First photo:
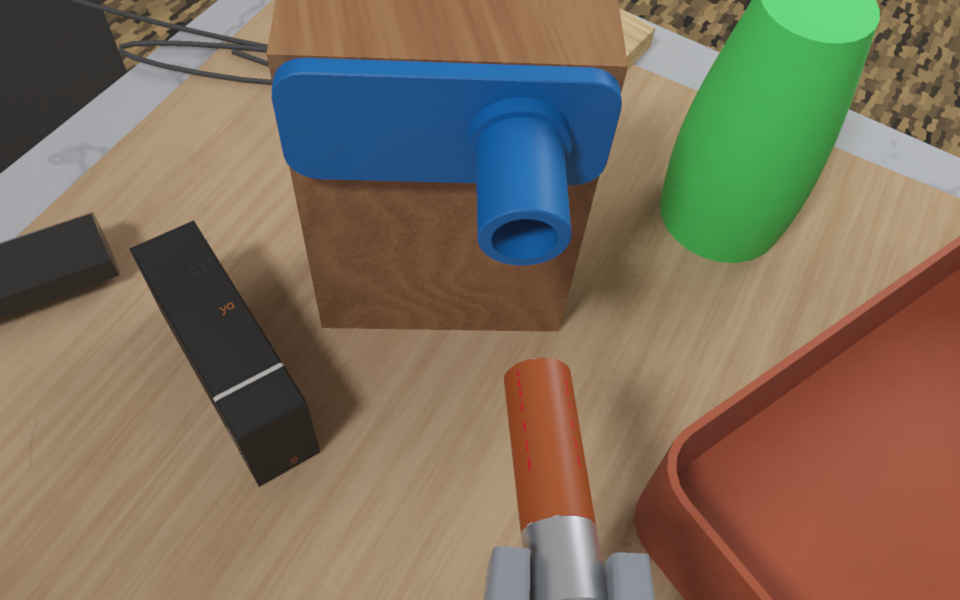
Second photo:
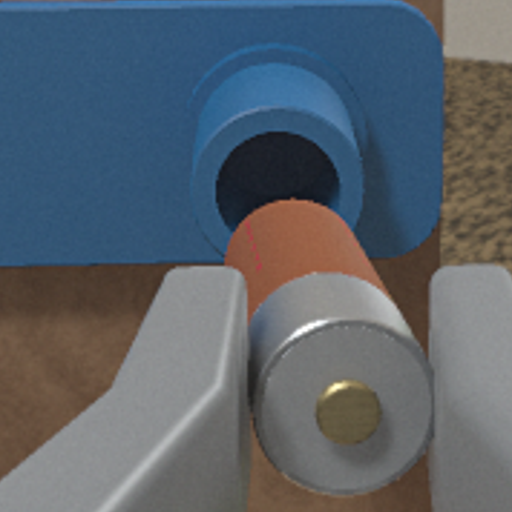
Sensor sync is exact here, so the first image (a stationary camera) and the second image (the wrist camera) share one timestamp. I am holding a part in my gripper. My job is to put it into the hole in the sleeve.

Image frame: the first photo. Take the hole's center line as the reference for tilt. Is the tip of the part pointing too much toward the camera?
No
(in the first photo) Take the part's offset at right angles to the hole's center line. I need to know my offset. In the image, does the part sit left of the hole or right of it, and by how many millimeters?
Right of it, 1.2 mm
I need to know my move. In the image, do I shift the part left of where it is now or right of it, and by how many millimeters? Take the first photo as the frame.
Left of it, 1.2 mm
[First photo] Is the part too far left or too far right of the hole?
right
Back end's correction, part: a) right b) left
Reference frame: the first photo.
b
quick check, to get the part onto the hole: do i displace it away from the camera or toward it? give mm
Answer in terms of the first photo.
away from the camera, 1.8 mm
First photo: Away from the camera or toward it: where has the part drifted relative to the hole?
Toward it
